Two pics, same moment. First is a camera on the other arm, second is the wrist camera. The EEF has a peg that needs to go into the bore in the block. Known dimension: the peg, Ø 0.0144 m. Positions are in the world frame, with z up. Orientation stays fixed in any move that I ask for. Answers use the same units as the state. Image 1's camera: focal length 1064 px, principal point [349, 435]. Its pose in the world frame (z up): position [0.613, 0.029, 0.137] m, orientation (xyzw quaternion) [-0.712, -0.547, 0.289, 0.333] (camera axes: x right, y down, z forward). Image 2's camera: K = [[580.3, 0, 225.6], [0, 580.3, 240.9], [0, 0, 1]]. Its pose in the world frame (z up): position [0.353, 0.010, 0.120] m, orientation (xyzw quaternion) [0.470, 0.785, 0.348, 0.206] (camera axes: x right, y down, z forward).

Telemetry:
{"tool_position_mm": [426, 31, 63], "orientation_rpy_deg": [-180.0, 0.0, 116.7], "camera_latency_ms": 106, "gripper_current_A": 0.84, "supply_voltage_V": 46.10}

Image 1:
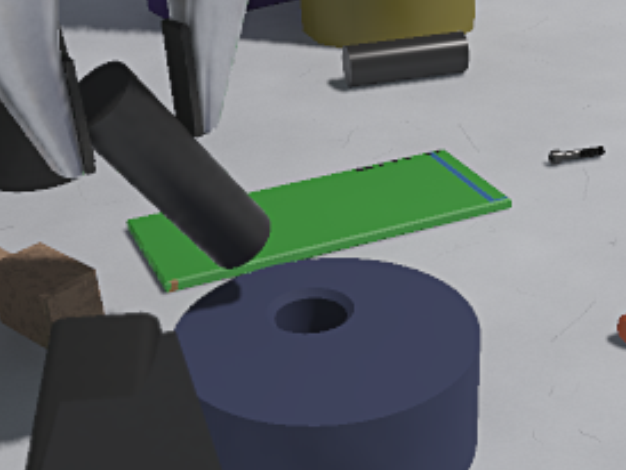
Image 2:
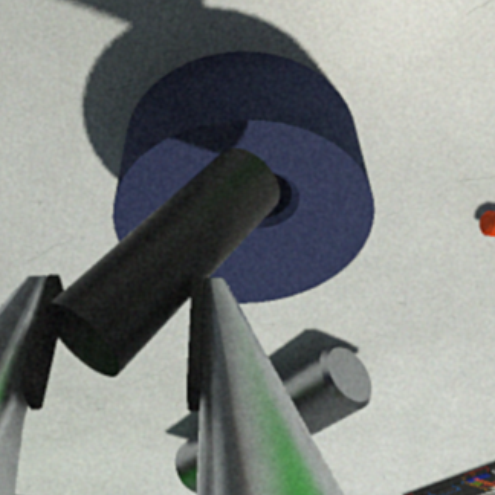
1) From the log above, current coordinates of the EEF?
[426, 31, 63]
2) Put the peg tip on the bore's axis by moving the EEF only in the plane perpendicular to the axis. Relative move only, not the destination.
[13, 11, 0]
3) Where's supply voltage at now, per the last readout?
46.10 V
